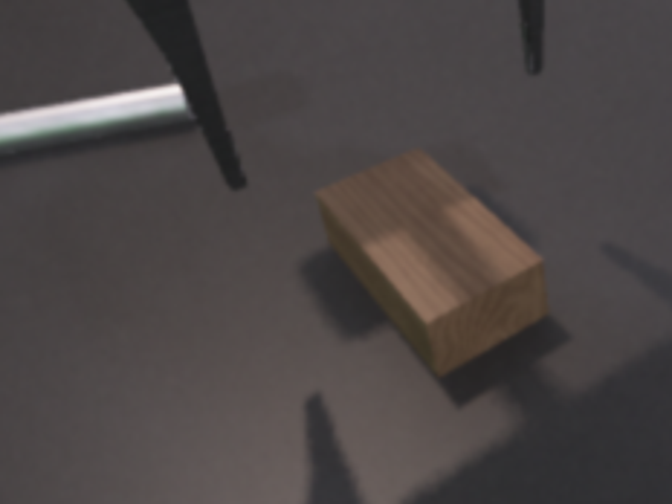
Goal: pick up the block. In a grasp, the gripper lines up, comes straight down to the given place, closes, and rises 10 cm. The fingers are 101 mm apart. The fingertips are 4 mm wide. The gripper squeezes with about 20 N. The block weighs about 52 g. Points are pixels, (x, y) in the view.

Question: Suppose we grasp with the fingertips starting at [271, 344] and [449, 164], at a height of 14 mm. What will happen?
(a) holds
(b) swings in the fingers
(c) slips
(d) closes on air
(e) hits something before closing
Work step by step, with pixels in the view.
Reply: Way in: clear.
The fingers overlap it by 10 mm from their tips.
Width at the pads: 45 mm
Once gripped, the pads press on it about 20° from head-on.
Weight: about 52 g
Center of mass: [427, 250], 23 mm horizontally from the middle of where it's gripped
The pads can hold that.
Answer: a
